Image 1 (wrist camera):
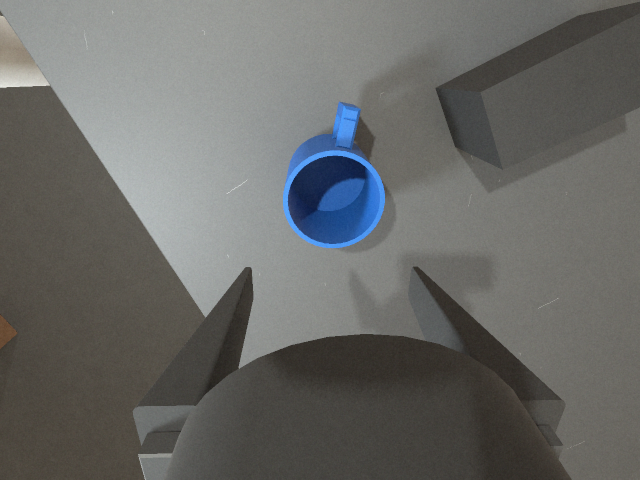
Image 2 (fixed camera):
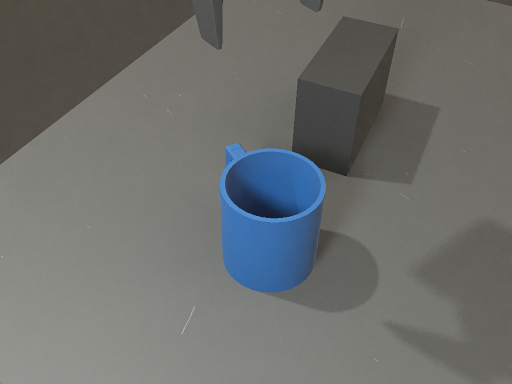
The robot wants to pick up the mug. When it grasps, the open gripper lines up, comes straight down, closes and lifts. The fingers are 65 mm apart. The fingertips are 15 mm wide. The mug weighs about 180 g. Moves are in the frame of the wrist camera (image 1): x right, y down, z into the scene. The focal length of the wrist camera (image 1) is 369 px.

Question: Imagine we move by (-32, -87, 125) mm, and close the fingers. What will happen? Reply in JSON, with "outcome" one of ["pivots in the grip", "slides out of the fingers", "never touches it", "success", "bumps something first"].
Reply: {"outcome": "bumps something first"}
